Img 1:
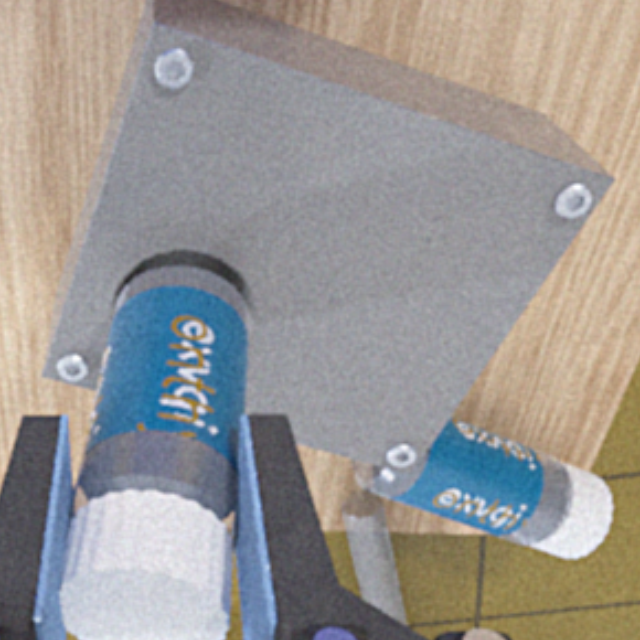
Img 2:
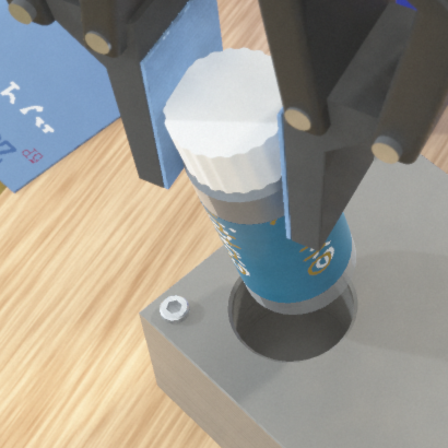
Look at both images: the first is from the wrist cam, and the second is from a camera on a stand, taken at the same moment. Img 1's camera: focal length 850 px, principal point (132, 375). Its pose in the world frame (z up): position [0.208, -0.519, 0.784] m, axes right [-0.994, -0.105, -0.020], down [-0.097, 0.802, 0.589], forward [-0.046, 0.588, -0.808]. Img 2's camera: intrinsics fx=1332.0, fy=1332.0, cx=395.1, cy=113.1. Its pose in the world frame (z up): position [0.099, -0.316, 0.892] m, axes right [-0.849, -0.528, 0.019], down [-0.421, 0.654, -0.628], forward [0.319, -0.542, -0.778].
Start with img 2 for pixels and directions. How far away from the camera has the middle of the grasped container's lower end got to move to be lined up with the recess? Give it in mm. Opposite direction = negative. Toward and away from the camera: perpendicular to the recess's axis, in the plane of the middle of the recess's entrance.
-4.5

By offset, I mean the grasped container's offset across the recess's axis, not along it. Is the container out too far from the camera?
Yes

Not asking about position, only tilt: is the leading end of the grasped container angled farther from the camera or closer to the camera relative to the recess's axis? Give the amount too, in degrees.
4 deg farther

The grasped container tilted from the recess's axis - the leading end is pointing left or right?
right
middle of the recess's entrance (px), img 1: (182, 313)
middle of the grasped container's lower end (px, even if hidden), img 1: (182, 312)
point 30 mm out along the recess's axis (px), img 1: (187, 408)
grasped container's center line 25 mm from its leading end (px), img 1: (169, 411)
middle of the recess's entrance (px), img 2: (292, 305)
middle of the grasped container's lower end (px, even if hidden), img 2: (301, 266)
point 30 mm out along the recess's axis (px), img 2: (286, 226)
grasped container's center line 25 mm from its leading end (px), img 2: (275, 207)
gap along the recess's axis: 8.1 mm
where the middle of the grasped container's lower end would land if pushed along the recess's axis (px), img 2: (302, 286)
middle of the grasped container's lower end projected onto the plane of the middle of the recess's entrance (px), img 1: (181, 290)

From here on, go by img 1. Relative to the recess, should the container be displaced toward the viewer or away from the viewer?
Away from the viewer

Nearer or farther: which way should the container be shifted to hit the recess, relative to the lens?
Farther

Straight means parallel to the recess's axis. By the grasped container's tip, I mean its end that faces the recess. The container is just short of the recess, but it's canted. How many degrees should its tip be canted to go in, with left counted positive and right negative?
+7°

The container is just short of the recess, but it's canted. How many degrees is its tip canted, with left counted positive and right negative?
-7°
